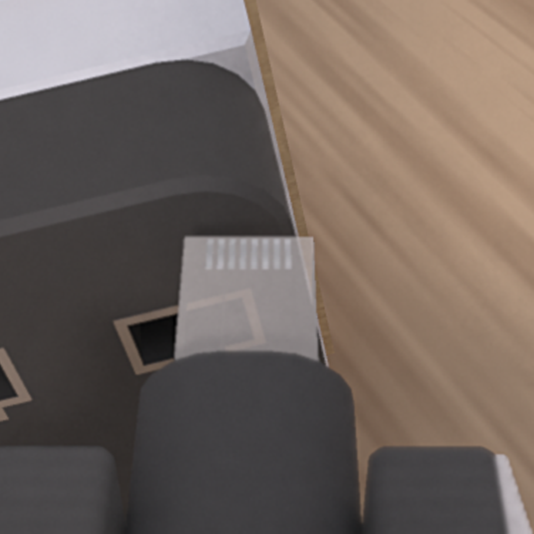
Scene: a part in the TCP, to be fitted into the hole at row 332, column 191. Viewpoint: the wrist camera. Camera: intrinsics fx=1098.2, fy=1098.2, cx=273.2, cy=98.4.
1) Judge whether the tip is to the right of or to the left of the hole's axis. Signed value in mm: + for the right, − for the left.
6.7

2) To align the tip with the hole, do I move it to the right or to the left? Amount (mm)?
6.7 mm left
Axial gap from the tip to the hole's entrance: 5.1 mm

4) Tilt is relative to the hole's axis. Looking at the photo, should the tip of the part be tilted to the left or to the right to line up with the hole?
To the left.

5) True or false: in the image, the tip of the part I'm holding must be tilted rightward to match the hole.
False
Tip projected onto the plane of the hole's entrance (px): (242, 220)
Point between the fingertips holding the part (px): (244, 529)

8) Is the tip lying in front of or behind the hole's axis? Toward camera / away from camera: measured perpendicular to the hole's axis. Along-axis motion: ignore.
In front
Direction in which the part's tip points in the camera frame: [0.00, -0.65, 0.76]

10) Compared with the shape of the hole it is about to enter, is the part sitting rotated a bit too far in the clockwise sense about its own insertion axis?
Yes

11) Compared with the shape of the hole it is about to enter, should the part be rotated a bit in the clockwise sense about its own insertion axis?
No
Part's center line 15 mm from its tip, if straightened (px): (276, 394)
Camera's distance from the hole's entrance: 11.7 cm
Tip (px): (249, 259)
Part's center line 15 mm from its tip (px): (246, 398)

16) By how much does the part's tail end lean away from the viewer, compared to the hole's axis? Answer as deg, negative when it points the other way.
0
